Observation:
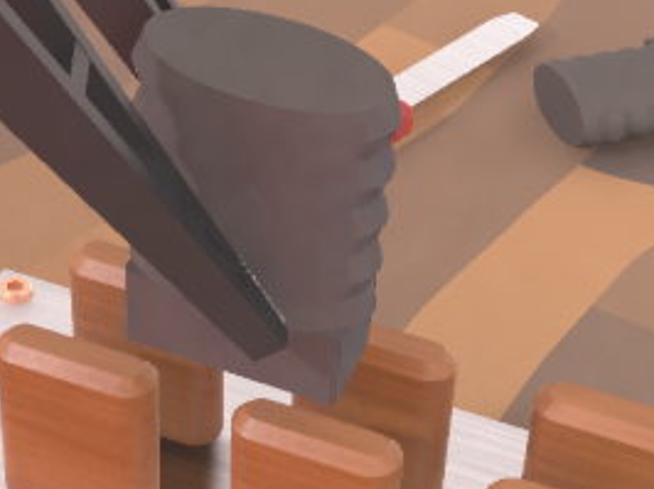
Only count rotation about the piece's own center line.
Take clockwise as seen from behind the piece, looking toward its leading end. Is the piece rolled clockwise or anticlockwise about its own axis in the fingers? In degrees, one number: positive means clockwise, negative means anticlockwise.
21.3
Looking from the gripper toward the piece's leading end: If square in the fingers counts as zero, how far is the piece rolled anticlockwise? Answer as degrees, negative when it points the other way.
-21.3
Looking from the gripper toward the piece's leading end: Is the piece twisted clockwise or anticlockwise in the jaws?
clockwise
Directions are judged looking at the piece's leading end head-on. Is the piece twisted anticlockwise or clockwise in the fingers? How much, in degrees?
anticlockwise, 21.3°
